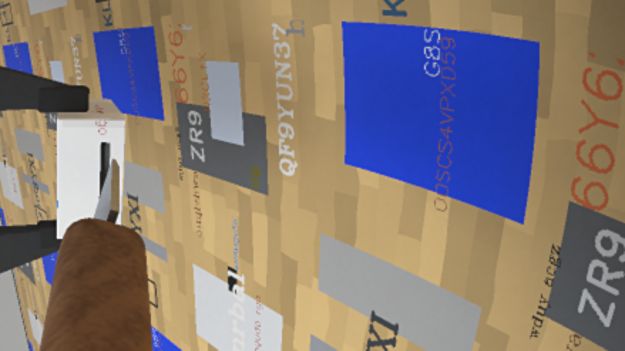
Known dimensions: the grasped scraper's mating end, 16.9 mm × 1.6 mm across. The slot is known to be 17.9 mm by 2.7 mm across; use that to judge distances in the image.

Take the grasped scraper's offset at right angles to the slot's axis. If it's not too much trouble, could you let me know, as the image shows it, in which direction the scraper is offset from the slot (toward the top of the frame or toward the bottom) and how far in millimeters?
Toward the top of the frame, 4.4 mm
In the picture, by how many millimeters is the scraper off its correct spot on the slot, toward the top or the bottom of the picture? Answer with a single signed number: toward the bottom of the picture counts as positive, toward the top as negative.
-4.4 mm
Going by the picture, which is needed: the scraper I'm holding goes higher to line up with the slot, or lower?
lower
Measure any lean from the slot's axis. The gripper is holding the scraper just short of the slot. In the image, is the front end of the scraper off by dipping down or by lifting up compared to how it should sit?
up
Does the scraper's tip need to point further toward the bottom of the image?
Yes
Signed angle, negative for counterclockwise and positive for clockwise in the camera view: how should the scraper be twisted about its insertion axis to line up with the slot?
-14.5°
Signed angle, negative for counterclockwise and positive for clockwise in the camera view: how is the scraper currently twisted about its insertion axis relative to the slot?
14.5°
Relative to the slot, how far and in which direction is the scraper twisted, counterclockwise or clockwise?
It's twisted 14.5° clockwise.
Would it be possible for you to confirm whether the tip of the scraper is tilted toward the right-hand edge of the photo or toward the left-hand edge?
It is tilted toward the right-hand edge.
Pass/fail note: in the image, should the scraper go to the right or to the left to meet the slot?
To the right
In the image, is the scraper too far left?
Yes
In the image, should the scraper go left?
No
